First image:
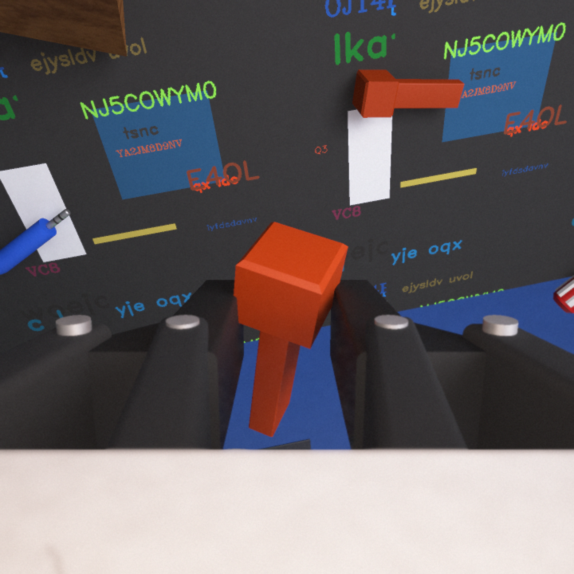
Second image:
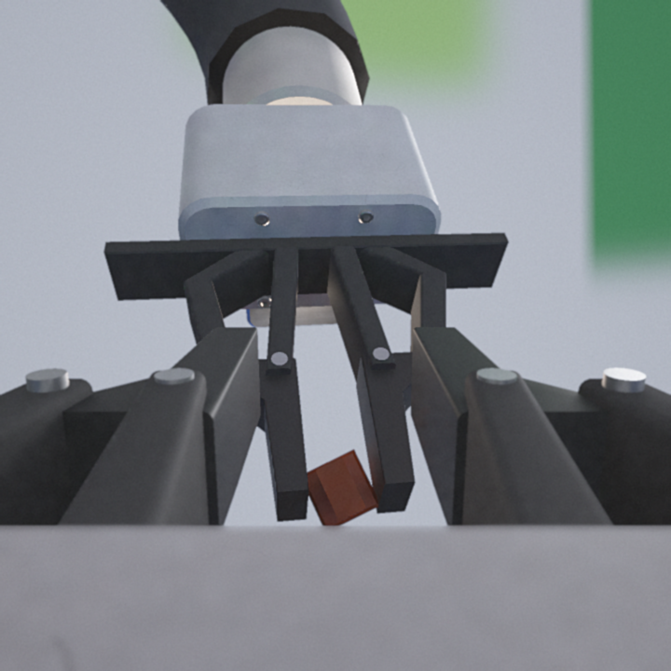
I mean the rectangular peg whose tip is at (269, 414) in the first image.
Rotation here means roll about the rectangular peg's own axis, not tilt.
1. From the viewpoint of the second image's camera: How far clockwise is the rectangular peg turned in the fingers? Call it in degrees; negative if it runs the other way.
-21

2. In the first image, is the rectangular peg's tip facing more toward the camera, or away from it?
away

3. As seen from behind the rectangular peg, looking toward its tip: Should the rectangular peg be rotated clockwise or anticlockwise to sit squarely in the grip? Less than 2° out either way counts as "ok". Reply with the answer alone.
anticlockwise
